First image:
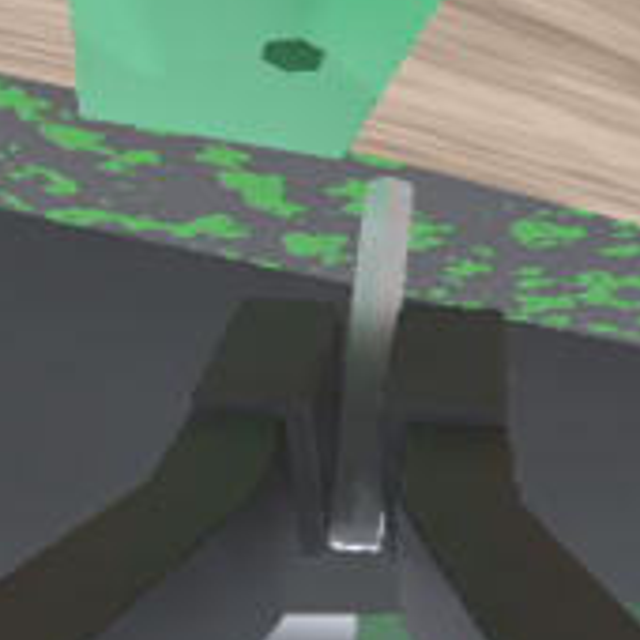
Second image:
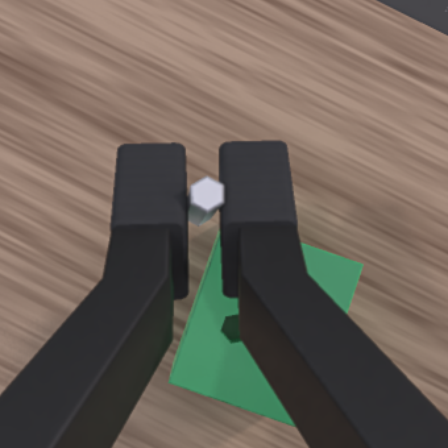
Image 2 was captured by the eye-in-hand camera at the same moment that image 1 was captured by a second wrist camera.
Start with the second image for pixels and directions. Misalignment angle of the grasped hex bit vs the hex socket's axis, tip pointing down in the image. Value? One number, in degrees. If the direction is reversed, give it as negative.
2

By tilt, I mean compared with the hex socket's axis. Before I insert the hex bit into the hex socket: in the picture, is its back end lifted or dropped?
Lifted

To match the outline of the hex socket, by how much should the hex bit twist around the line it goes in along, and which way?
Clockwise, 20°.

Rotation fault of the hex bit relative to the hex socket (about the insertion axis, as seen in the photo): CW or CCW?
CCW

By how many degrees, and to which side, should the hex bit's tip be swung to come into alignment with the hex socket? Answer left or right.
2 degrees, right

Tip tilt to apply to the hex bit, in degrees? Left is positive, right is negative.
-2°

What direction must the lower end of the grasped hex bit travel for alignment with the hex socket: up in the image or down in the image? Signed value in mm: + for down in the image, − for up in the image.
22.6

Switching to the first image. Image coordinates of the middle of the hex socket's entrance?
(293, 56)

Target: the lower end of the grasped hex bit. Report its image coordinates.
(391, 184)

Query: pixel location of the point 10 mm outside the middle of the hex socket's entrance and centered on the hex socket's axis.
(277, 163)

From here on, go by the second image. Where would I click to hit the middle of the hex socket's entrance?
(235, 328)

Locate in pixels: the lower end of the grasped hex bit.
(198, 212)

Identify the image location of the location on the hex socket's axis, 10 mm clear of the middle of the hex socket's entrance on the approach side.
(238, 333)

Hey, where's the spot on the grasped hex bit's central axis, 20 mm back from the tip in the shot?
(202, 203)

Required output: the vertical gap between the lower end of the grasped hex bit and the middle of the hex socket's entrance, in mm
2.2

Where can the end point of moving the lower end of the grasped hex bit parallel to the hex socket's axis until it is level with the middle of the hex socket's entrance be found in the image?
(198, 212)

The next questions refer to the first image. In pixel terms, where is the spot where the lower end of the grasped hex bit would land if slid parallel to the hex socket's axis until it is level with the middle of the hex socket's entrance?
(392, 165)

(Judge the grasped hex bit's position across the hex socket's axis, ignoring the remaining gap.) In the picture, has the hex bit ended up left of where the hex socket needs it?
No

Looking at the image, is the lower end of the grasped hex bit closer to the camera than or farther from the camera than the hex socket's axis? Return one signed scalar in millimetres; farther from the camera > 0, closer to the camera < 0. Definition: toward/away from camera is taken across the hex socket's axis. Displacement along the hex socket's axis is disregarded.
21.3

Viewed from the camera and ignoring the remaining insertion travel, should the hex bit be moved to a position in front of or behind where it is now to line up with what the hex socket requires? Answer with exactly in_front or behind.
in_front
